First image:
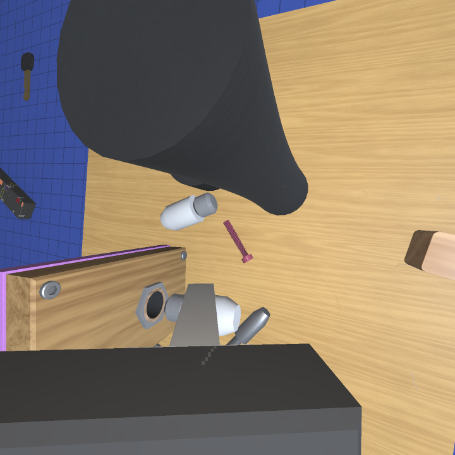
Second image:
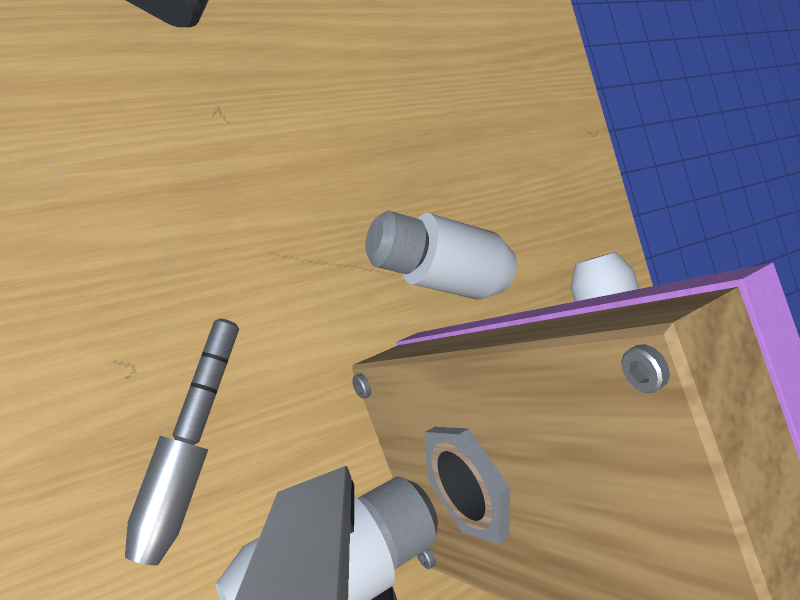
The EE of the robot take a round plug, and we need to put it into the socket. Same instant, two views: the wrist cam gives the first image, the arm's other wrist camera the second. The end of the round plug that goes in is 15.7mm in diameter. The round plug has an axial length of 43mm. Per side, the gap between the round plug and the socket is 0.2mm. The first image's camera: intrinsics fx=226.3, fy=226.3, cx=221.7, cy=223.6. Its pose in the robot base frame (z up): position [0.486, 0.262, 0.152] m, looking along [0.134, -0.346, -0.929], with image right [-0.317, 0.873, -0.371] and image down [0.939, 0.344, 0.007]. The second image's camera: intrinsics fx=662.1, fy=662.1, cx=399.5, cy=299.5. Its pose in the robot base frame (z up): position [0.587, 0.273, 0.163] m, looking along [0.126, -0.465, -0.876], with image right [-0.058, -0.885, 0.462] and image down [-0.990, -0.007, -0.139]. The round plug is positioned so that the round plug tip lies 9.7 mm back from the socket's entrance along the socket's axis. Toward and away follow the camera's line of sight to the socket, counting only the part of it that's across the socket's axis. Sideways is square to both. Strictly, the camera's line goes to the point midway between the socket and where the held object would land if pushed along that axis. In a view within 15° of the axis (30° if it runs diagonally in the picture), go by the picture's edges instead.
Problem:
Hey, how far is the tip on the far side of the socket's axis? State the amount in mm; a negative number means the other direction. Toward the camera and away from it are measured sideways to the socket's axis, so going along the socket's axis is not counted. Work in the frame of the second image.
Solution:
1.0

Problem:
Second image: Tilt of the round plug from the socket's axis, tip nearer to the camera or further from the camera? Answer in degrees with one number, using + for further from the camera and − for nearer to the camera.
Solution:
0

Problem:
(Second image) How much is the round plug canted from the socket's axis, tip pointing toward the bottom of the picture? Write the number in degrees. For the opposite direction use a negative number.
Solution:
0
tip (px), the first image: [169, 306]
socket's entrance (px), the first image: [155, 304]
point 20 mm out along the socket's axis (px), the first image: [183, 309]
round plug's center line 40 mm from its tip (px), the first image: [232, 317]
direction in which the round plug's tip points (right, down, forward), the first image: [-0.93, -0.01, 0.36]
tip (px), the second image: [421, 506]
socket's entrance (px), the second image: [460, 485]
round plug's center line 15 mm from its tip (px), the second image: [361, 541]
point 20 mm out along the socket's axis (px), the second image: [384, 530]
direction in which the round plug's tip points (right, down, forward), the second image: [0.82, -0.32, 0.47]
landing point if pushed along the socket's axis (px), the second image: [457, 485]
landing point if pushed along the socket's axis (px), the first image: [156, 304]
